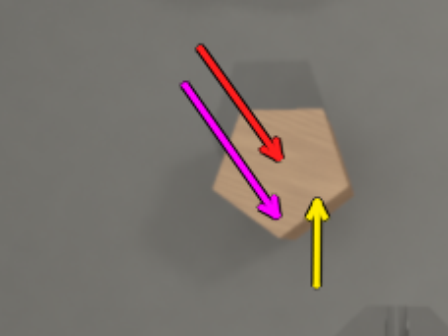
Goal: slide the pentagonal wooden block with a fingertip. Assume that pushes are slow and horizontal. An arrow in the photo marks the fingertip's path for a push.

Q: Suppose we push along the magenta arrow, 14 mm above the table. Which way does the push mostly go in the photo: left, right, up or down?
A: down

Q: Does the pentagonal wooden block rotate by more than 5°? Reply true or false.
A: true
